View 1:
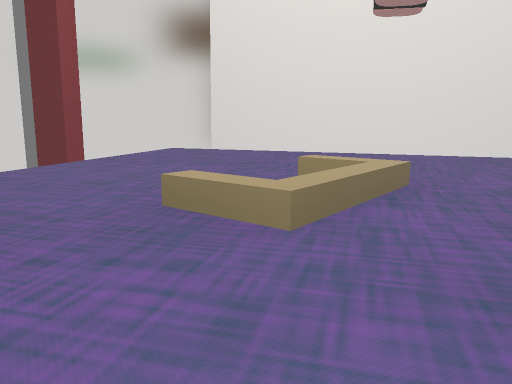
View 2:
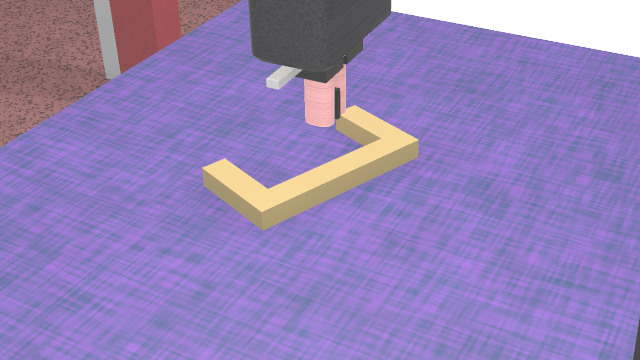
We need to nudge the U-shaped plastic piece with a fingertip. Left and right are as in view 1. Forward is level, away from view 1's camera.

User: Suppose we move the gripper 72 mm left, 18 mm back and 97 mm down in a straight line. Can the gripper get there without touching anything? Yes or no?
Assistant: No
